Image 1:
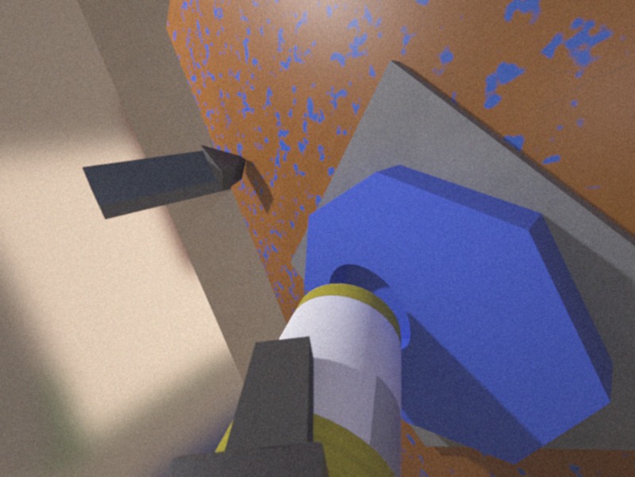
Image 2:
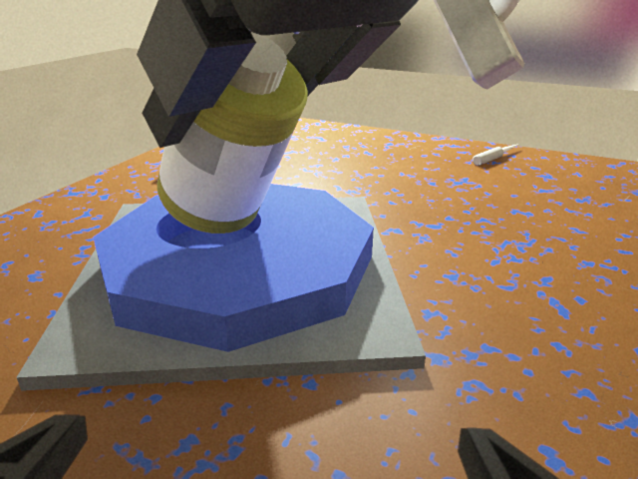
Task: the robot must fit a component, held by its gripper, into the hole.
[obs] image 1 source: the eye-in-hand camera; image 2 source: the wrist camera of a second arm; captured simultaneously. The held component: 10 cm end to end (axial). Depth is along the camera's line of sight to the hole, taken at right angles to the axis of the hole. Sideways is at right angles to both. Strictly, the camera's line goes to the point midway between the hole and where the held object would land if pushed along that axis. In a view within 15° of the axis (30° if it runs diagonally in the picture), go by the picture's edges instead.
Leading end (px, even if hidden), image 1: (346, 326)
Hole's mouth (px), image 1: (364, 309)
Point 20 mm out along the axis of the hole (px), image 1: (343, 327)
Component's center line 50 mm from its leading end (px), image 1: (323, 409)
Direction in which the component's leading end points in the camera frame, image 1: [0.28, -0.38, 0.88]
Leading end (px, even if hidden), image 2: (209, 194)
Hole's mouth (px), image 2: (209, 222)
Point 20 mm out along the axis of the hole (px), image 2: (206, 192)
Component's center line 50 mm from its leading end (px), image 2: (229, 132)
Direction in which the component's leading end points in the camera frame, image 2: [-0.36, 0.58, 0.73]
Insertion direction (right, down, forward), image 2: [0.00, 0.88, 0.48]
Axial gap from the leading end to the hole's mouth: 19.3 mm
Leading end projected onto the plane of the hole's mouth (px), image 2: (212, 223)
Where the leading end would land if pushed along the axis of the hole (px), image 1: (366, 309)
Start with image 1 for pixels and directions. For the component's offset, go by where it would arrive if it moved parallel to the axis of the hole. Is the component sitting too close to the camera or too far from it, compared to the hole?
Too close
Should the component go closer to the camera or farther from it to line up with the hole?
Farther
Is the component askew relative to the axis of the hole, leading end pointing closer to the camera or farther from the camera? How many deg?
Farther, 21°
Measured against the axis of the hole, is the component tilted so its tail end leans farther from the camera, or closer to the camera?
Closer
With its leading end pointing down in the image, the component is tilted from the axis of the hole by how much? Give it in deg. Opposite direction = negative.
-23
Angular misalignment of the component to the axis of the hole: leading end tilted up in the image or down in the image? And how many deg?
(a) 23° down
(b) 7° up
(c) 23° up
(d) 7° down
c
